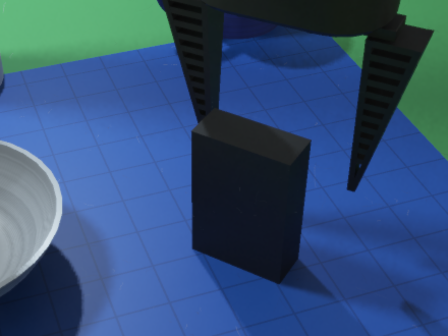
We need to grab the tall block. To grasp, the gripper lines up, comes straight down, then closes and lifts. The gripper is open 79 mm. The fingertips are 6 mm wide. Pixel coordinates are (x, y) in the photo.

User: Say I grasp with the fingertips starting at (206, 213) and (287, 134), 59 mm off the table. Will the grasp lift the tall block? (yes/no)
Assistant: yes
